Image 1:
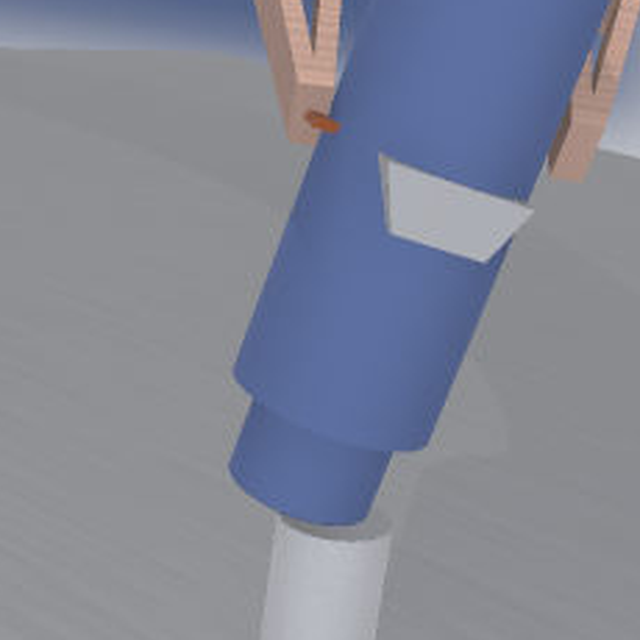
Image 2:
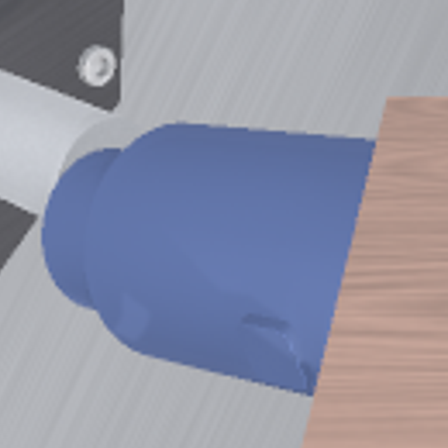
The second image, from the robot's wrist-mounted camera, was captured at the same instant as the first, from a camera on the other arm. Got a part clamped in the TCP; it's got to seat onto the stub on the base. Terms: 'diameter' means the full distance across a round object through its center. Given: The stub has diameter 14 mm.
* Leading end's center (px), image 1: (298, 490)
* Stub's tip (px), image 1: (335, 517)
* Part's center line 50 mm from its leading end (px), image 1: (448, 106)
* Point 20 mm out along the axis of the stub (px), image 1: (358, 361)
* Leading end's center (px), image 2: (106, 229)
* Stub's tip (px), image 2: (106, 178)
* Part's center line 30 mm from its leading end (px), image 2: (301, 261)
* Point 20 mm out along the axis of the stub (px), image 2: (234, 233)
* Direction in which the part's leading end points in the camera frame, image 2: [-0.74, -0.10, 0.66]
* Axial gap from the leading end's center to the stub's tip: 2 mm
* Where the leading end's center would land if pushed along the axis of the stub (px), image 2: (94, 223)
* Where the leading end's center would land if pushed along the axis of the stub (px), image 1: (295, 505)
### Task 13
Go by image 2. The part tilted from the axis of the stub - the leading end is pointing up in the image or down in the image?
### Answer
Down
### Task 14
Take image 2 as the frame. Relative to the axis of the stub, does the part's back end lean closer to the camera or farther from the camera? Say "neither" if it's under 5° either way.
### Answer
Closer
